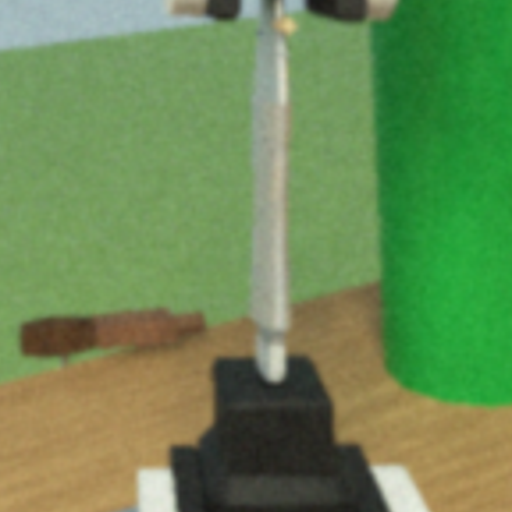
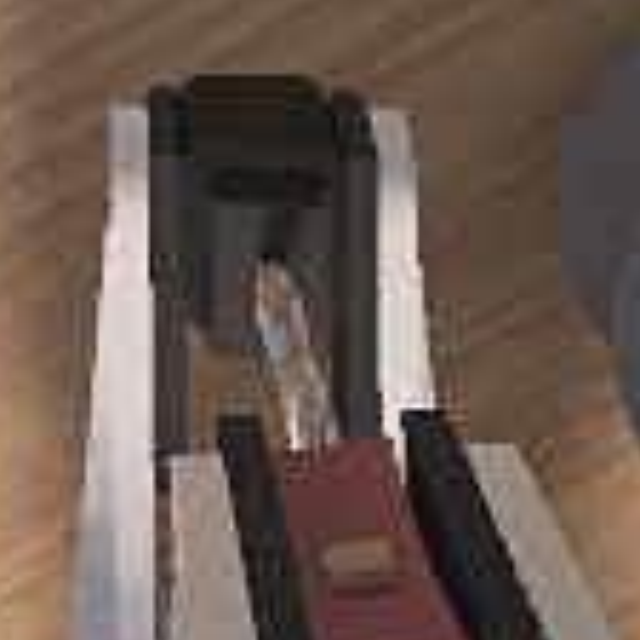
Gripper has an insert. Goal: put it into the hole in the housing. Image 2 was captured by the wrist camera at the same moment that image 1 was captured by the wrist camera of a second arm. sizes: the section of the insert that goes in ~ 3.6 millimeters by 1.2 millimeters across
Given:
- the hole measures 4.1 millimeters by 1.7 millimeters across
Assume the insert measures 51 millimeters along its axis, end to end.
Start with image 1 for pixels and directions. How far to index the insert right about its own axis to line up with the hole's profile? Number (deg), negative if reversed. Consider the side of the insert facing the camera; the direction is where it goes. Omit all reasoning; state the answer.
-10

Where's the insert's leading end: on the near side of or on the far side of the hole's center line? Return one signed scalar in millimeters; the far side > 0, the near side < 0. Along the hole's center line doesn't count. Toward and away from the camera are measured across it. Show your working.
Image 1: tip at (269, 376), hole at (269, 377)
Image 2: tip at (271, 284), hole at (271, 281)
Let g be the gap along the axis, d the offset away from image 1's camera, and s the offset to the right in image 1
s ≈ 0.0 mm
In image 1 it looks 0.1 mm out along the axis: 0.94 g + 0.33 d = 0.1
In image 2 it looks 0.2 mm out along the axis: 0.39 g - 0.89 d + 0.24 s = 0.2
Solving: g = 0.2 mm, d = -0.2 mm
So: -0.2

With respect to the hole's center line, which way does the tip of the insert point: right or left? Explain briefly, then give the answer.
Tip at (269, 376)
20 mm back along its center line: (271, 129)
If it were straight, that would be at (260, 129)
The difference has a component of 10.8 px right
At about 12.36 px/mm, that's 10.8 / 12.36 = 0.9 mm
Its back end leans asin(0.9 / 20) = 3° that way, so its tip points left
So: Left

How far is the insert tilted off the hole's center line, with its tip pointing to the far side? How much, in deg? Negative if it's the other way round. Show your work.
If it were straight, the insert would be seen about 71° from end-on
It's seen about 72° from end-on
Its back end leans 72 - 71 = 1° to the far side, so its tip points to the near side
So: -1
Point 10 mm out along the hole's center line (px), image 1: (264, 253)
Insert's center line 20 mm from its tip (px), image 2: (311, 423)
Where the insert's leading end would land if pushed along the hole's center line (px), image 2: (271, 283)
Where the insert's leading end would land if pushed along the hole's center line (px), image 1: (269, 378)
